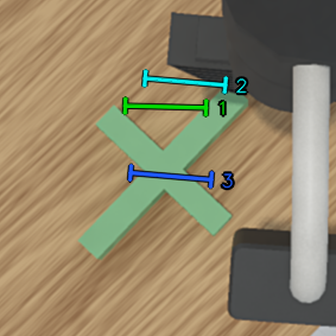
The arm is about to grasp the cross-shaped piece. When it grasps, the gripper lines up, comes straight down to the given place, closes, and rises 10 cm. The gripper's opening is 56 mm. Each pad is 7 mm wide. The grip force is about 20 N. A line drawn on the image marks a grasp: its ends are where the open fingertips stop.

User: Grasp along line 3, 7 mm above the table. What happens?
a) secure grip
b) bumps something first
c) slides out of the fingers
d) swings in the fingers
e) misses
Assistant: a
